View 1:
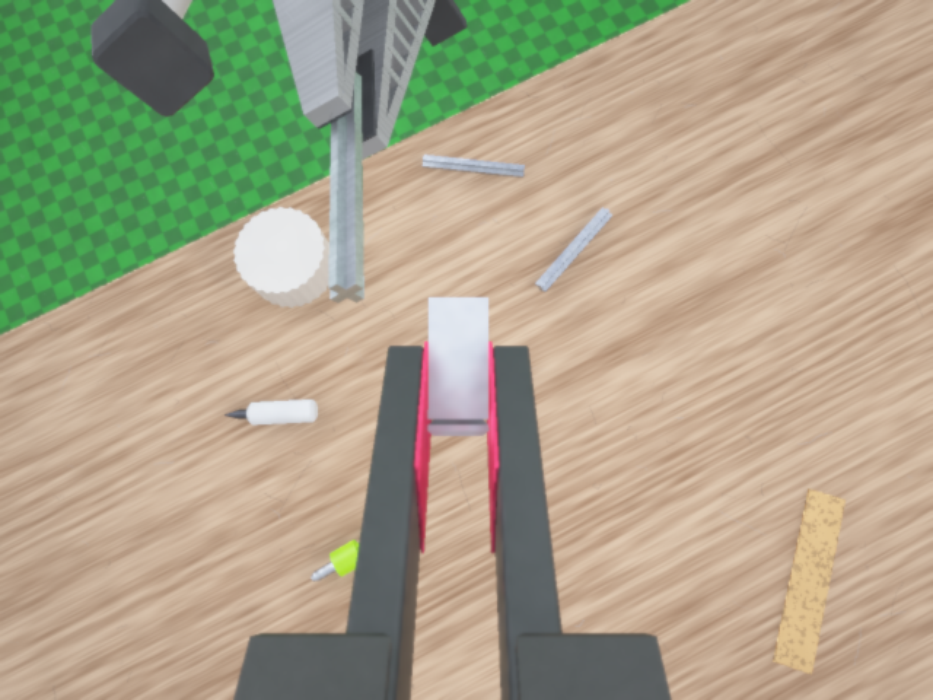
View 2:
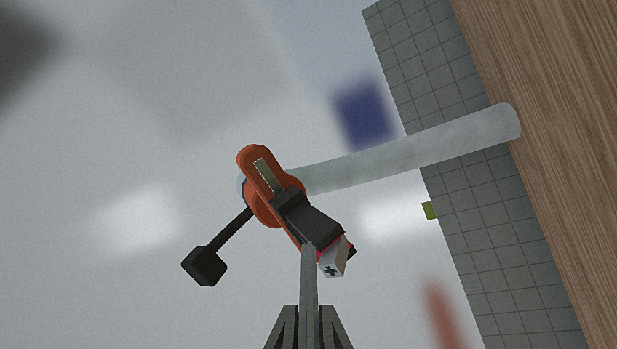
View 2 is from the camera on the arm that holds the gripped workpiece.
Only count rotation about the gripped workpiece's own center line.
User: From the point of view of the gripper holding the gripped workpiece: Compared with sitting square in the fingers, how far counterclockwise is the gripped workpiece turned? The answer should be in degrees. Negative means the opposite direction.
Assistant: -9

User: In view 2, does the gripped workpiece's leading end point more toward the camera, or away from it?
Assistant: Away
